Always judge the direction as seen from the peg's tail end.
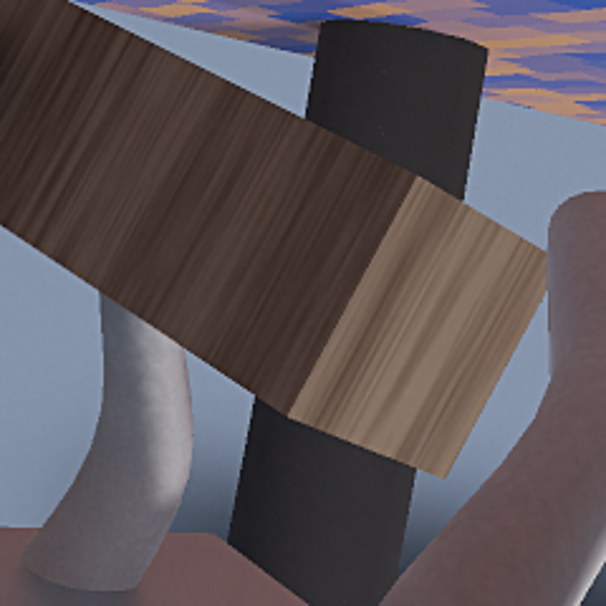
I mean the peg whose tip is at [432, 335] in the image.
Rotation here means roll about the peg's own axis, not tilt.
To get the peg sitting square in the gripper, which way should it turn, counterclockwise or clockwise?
clockwise
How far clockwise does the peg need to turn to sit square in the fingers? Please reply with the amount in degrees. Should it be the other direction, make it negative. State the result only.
11.8
